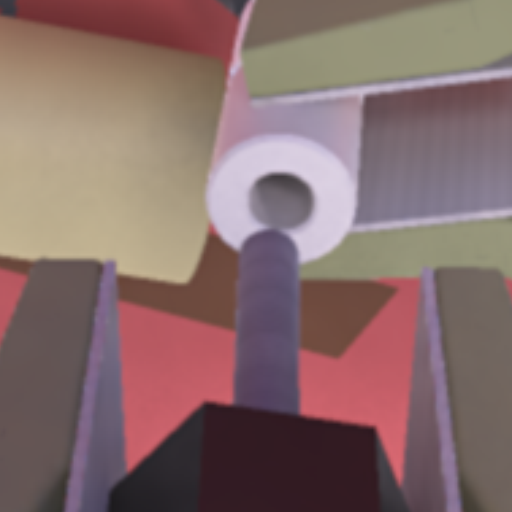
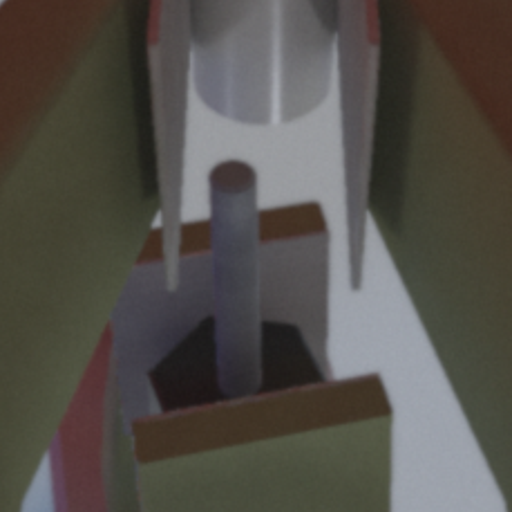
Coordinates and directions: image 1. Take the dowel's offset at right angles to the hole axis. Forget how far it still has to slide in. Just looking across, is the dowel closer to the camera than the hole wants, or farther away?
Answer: closer
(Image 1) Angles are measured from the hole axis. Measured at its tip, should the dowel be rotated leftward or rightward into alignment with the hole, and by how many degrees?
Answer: Rightward, 4°
